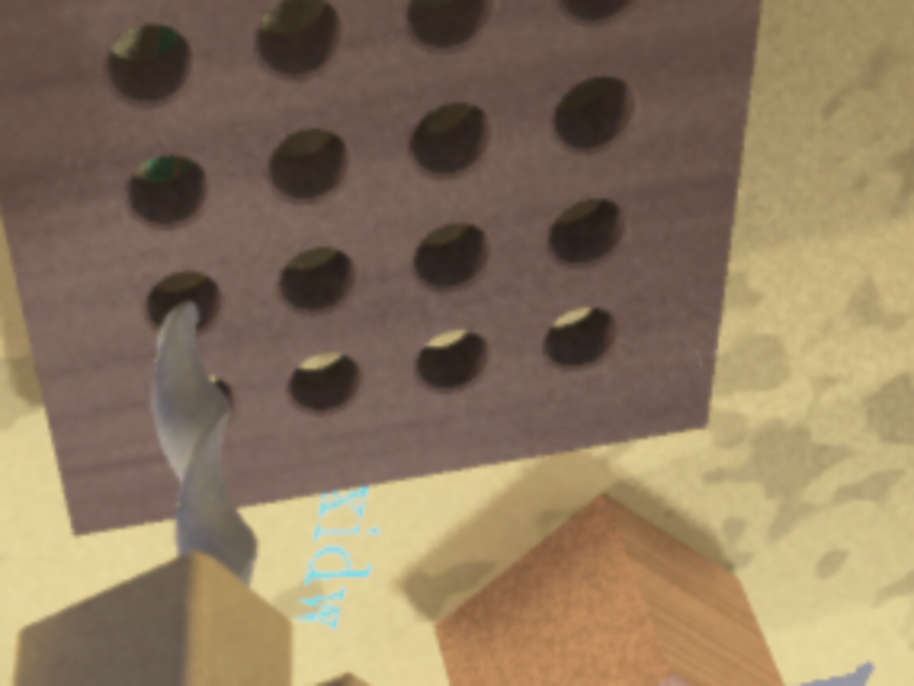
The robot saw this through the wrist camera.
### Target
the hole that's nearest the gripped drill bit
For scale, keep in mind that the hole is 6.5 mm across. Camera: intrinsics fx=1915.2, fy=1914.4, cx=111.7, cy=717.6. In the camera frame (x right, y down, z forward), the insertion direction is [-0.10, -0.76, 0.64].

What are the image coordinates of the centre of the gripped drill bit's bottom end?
(176, 330)
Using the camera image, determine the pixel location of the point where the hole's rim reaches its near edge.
(162, 158)
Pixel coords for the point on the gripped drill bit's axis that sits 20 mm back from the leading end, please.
(212, 523)
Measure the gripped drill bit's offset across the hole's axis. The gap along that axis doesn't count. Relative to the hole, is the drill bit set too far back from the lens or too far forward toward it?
Too far forward toward the lens, 3.0 mm.
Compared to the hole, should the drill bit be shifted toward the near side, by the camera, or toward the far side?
Toward the far side, 3.0 mm.
